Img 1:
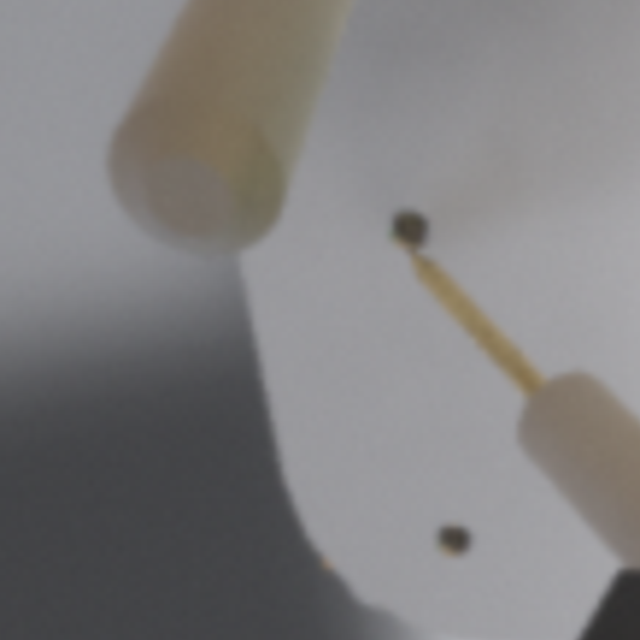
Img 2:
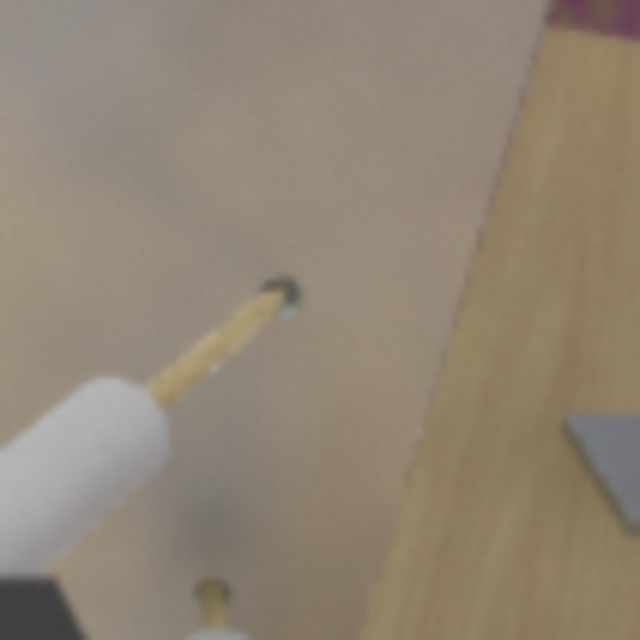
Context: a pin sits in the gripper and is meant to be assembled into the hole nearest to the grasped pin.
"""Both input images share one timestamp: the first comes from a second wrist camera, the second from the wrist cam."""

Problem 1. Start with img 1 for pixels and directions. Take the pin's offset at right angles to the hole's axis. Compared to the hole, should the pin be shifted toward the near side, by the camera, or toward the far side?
Toward the near side, 1 mm.

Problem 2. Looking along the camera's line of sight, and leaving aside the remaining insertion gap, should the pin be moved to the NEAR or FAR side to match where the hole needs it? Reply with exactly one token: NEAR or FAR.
NEAR

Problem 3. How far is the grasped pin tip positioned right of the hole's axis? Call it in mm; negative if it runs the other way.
0

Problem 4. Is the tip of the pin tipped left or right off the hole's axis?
Left

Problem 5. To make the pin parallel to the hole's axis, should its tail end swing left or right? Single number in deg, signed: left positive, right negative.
28
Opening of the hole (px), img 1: (409, 230)
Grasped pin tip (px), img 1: (411, 253)
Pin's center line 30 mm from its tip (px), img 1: (594, 450)
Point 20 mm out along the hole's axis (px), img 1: (380, 364)
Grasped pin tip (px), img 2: (284, 291)
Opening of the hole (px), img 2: (280, 296)
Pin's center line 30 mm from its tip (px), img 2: (88, 455)
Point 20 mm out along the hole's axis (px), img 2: (299, 445)
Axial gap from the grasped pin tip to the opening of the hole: 1 mm
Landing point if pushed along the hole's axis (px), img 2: (282, 282)
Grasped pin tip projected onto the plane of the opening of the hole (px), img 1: (412, 245)
